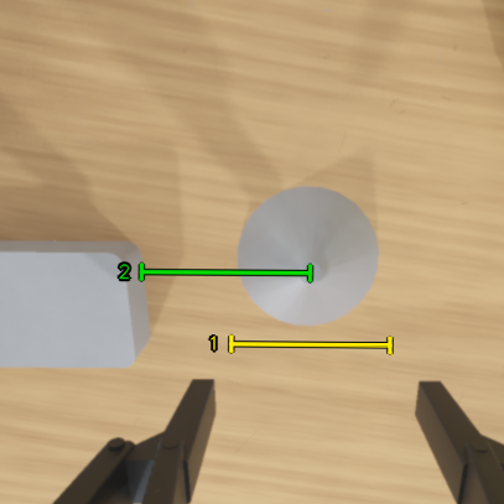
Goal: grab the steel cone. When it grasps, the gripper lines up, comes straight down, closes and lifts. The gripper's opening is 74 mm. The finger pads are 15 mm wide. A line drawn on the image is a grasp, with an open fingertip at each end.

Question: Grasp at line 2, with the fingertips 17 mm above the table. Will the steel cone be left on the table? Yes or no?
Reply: Yes
